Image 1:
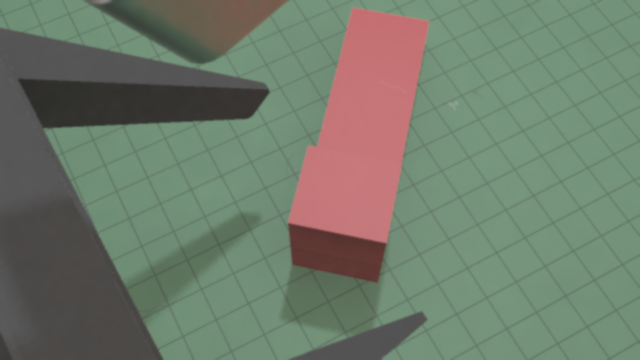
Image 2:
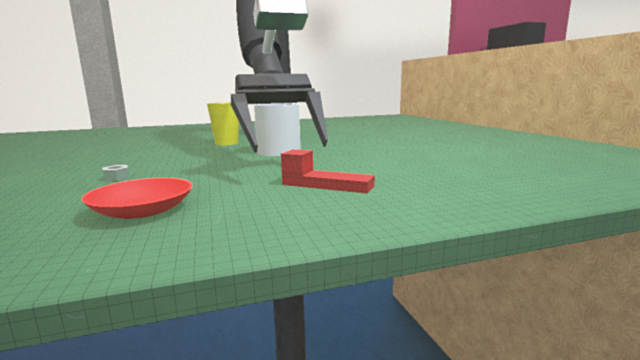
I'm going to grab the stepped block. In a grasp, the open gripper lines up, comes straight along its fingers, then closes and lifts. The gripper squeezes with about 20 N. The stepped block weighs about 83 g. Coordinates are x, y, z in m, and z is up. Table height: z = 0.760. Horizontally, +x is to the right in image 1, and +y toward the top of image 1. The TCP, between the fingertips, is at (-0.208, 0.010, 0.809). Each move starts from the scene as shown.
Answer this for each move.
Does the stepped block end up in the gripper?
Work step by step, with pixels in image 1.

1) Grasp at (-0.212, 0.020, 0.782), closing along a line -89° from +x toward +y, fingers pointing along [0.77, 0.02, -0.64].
Open fingertips: (317, 104) and (323, 335)
Their height above the table: 0.022 m
Way in: clear.
The fingers overlap it by 0.021 m from their tips.
Width at the pads: 0.033 m
Once gripped, the pads press on it about 5° from head-on.
Weight: about 83 g
Center of mass: (358, 158)
The pads can hold that.
Answer: Yes.

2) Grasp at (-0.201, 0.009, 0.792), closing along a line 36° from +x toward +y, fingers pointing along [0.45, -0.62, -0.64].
Open fingertips: (238, 305) and (450, 160)
Their height above the table: 0.032 m
Way in: clear.
The fingers overlap it by 0.026 m from their tips.
Width at the pads: 0.045 m
Once gripped, the pads press on it head-on.
Weight: about 83 g
Center of mass: (358, 158)
The pads can hold that.
Answer: Yes.

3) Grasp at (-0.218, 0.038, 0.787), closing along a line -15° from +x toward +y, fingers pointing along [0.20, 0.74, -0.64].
Open fingertips: (187, 134) and (426, 193)
Their height above the table: 0.027 m
Way in: clear.
The fingers overlap it by 0.034 m from their tips.
Width at the pads: 0.037 m
Once gripped, the pads press on it head-on.
Weight: about 83 g
Center of mass: (358, 158)
The pads can hold that.
Answer: Yes.
